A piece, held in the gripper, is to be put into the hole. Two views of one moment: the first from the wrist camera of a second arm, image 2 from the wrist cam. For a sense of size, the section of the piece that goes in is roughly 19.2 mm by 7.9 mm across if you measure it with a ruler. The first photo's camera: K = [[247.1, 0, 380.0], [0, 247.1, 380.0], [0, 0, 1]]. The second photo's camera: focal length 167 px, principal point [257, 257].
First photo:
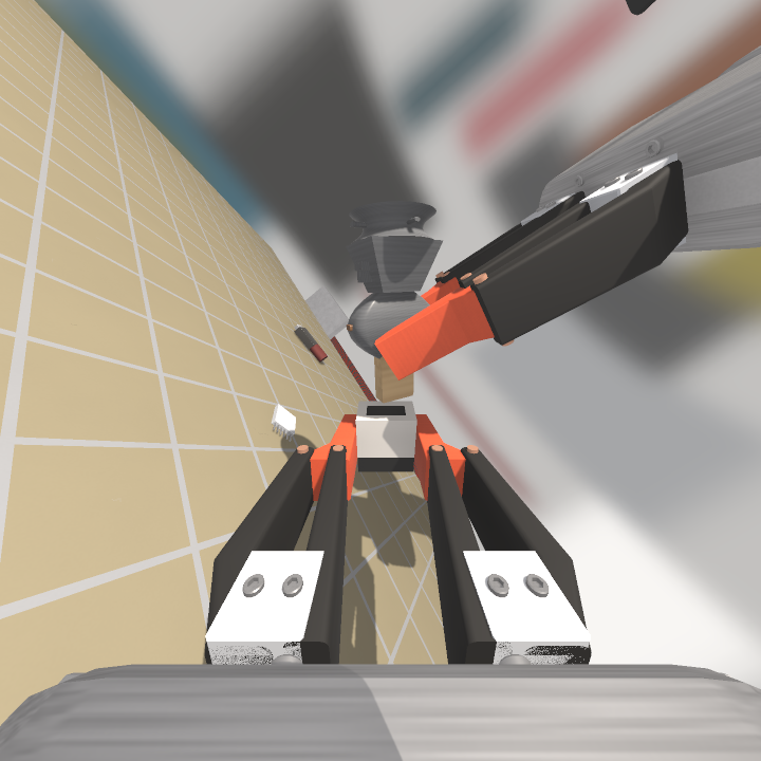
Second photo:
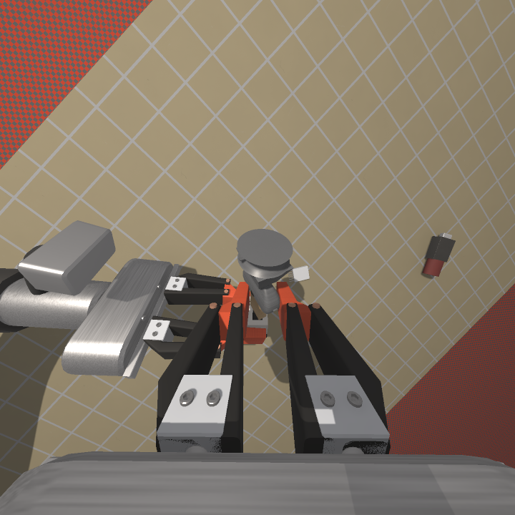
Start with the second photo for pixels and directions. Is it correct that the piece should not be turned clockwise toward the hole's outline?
No
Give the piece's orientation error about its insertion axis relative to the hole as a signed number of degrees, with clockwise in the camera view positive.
-28.2°
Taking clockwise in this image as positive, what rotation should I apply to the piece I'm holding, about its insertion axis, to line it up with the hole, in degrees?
+28.2°
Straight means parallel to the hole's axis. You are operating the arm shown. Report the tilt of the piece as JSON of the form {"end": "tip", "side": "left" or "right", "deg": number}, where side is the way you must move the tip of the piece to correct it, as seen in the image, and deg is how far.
{"end": "tip", "side": "right", "deg": 3.7}
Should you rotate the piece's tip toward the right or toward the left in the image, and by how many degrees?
Toward the right, 3.7°
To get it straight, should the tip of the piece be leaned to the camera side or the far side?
Lean it 1.7° to the far side.
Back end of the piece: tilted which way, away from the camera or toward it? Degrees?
Away from the camera, 1.7°
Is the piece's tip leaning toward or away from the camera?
It's leaning toward the camera.
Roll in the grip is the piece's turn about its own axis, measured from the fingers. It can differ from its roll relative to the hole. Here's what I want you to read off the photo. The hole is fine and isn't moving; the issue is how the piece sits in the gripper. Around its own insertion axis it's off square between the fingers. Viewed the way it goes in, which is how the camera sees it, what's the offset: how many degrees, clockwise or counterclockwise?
28.3 degrees counterclockwise
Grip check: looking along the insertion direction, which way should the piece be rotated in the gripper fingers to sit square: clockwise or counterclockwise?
Clockwise
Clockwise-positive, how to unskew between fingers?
+28.3°
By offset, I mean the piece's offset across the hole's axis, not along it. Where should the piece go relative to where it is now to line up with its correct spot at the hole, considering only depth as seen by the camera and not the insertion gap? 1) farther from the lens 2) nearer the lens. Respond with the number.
1
